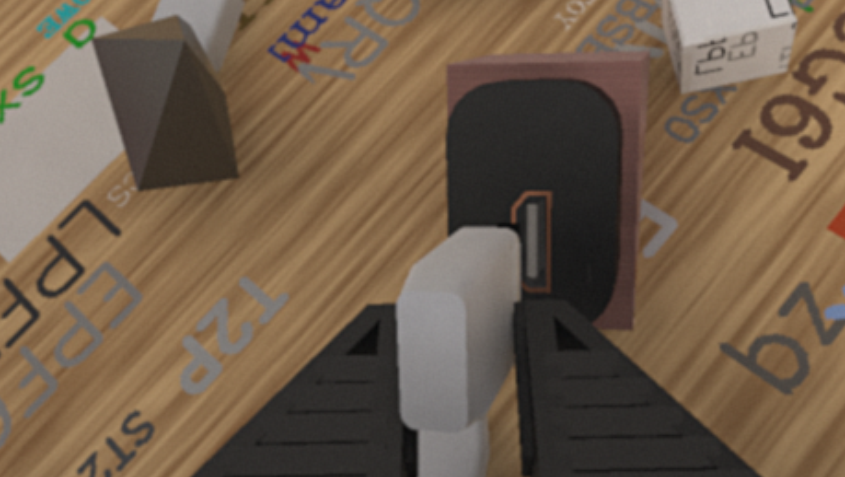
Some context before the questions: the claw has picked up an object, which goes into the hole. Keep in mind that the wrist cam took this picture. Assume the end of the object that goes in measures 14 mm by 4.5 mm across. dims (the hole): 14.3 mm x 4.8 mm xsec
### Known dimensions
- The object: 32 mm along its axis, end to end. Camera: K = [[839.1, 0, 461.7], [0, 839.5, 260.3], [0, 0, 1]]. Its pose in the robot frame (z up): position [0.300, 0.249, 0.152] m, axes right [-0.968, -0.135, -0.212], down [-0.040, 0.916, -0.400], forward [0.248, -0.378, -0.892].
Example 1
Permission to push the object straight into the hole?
Yes. It's lined up and straight, so push it straight in.

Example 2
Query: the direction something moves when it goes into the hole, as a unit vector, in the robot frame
[0.00, -0.60, -0.80]

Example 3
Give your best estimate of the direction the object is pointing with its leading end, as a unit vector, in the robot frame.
[0.00, -0.60, -0.80]

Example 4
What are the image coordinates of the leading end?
(503, 276)

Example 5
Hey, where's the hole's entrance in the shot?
(531, 242)

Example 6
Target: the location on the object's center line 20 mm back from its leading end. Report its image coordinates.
(465, 323)

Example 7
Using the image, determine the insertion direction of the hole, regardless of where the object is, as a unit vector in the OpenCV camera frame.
[0.25, -0.23, 0.94]

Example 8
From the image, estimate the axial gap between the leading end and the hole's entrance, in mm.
20.3

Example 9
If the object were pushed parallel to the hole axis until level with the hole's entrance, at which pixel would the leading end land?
(531, 242)
